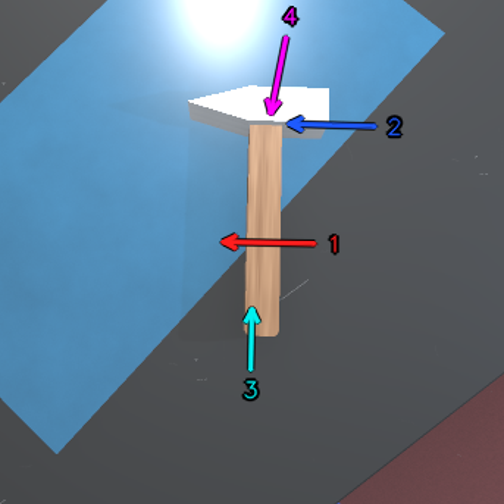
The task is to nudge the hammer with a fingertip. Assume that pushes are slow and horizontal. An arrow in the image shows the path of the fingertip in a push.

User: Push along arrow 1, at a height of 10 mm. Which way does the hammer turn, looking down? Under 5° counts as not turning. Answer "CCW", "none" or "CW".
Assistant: CW
